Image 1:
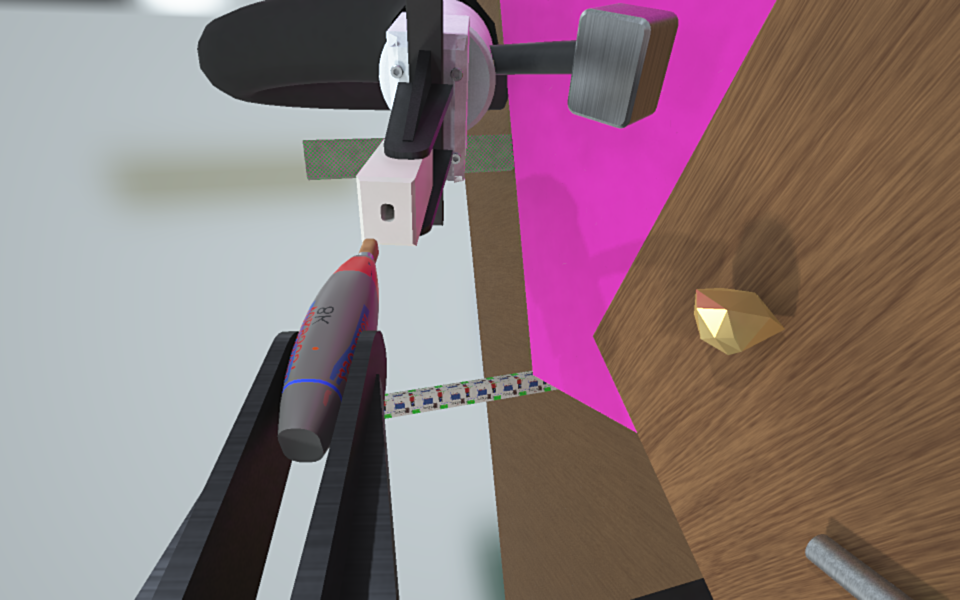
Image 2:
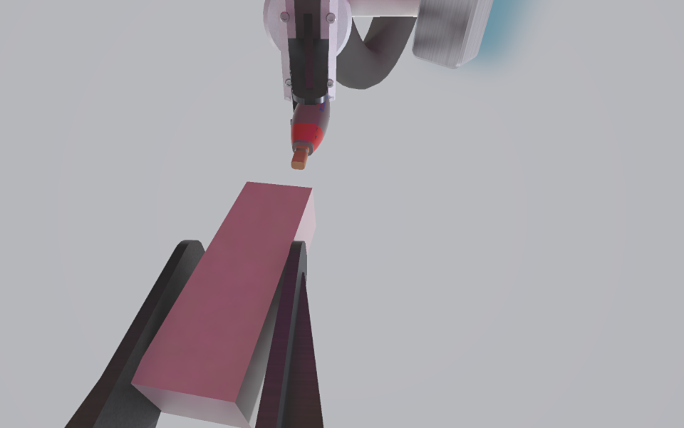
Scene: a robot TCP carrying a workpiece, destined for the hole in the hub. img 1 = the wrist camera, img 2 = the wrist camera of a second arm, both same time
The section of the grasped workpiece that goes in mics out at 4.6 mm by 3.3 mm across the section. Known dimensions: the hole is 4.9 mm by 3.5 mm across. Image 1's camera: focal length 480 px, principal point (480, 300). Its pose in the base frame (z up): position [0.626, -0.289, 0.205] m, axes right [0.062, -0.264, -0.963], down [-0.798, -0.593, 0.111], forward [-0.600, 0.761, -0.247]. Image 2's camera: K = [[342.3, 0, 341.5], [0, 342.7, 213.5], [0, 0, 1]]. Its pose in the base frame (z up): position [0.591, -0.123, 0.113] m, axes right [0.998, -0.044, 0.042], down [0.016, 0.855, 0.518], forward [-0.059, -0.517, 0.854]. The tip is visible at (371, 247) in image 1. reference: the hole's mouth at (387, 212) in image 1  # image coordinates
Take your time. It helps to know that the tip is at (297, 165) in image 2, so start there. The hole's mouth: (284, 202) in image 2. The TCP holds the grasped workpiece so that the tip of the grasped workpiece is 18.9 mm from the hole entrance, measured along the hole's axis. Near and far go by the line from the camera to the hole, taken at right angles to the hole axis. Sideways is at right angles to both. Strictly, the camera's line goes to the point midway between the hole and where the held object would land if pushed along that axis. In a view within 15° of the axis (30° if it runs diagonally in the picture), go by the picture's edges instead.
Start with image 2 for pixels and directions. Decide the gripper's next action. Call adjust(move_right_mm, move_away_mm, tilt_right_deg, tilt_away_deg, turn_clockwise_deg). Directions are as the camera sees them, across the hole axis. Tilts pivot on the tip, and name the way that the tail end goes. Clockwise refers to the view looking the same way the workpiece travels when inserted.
adjust(0.8, -1.1, 5, -2, 3)

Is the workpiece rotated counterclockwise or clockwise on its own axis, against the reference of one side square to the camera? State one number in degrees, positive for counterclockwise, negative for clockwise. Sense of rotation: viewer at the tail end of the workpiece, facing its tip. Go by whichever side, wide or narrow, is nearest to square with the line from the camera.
-16
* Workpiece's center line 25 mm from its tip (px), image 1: (347, 314)
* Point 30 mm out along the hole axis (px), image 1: (363, 264)
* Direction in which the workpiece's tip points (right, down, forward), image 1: [-0.01, -0.58, 0.81]
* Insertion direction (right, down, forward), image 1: [0.00, -0.51, 0.86]
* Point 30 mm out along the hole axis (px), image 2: (308, 145)
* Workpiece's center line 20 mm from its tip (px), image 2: (307, 133)
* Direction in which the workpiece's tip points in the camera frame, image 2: [-0.08, 0.69, -0.72]
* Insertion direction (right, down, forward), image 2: [-0.16, 0.68, -0.71]
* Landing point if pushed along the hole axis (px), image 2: (281, 203)
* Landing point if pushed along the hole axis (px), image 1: (385, 216)
